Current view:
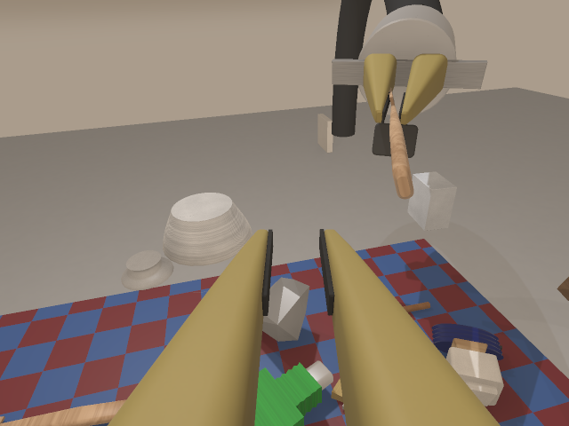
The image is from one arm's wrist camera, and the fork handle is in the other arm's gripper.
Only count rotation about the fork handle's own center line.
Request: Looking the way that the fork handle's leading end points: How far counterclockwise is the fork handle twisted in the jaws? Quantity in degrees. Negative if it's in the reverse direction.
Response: -18
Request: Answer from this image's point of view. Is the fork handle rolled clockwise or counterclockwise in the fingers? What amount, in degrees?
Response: 18° counterclockwise
